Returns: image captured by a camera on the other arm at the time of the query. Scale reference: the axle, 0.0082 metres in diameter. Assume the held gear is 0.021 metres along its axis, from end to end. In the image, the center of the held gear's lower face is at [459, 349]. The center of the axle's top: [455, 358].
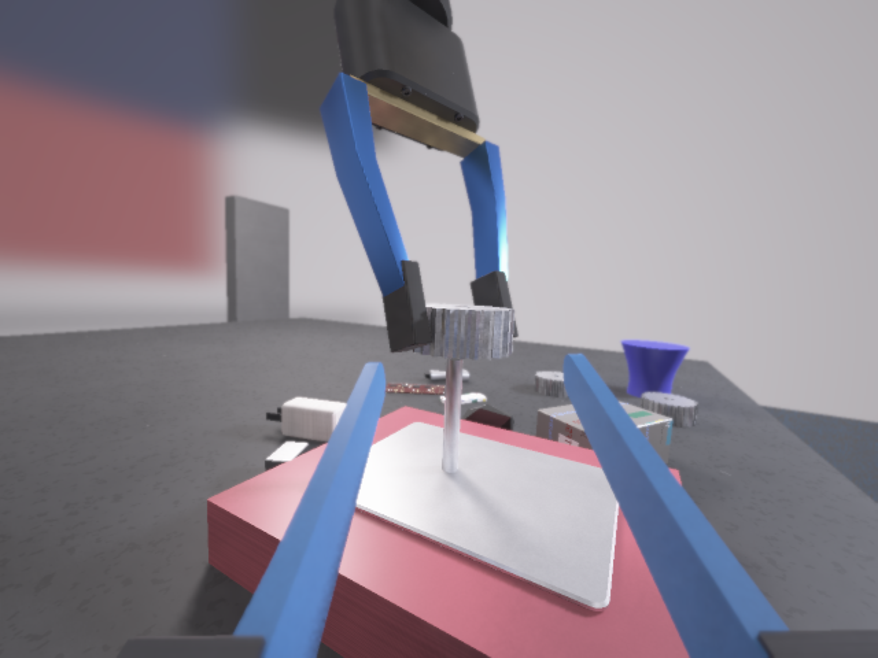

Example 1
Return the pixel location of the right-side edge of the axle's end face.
[463, 359]

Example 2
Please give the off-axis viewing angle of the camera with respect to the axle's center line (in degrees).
79

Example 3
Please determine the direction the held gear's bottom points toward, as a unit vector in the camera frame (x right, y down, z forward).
[-0.05, 0.99, 0.11]

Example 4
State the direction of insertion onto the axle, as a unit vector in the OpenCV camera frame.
[-0.05, 0.99, 0.11]

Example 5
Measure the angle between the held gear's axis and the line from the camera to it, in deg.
80

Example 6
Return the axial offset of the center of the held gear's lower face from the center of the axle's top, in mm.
5.0

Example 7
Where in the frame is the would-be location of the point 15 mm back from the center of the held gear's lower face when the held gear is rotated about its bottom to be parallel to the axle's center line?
[461, 318]

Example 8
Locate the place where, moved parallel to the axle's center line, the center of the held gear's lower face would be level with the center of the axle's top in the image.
[459, 359]

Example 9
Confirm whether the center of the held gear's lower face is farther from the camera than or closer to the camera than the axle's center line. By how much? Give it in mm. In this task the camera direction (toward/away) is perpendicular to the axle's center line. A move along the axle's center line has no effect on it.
Unclear from this view: probably between 14.0 mm closer and 1.0 mm farther. A closer look or another angle would help.

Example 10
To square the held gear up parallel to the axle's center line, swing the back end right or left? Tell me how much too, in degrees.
0°
